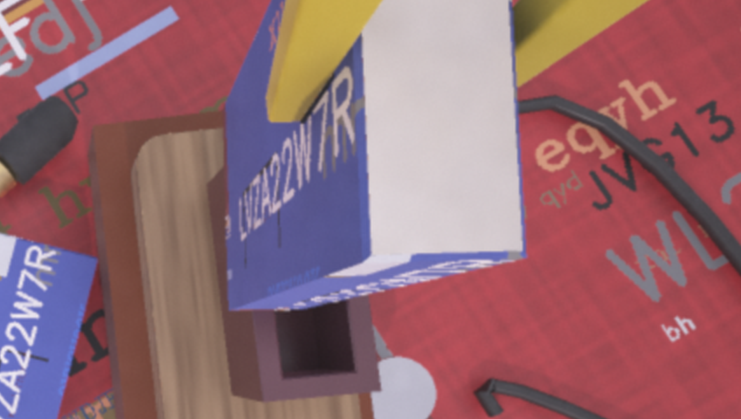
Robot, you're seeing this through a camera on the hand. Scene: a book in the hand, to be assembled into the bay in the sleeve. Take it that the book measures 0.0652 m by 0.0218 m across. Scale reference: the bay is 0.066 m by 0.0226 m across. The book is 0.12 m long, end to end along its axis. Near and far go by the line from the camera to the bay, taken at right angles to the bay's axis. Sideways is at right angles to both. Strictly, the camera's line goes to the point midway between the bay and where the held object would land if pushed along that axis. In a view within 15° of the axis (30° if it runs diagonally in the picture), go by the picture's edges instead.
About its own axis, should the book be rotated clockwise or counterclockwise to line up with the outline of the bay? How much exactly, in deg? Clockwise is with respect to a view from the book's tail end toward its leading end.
4.8° counterclockwise
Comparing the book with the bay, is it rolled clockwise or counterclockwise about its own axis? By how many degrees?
4.8° clockwise
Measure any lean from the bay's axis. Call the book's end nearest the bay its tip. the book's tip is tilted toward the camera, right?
no
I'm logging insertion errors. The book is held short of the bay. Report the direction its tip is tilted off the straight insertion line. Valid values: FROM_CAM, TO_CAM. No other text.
FROM_CAM
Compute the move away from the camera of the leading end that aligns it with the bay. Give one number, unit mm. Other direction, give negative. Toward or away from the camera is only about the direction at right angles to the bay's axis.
3.9
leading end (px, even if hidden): (260, 208)
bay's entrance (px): (306, 271)
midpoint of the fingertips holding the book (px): (368, 107)
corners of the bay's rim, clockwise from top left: (258, 174), (329, 166), (356, 371), (283, 377)
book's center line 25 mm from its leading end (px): (278, 190)
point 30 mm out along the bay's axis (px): (347, 257)
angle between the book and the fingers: 13.0°
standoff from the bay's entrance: 1.2 mm
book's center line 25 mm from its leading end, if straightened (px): (287, 189)
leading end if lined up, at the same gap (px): (308, 270)
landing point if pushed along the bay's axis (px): (259, 209)
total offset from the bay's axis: 24.7 mm
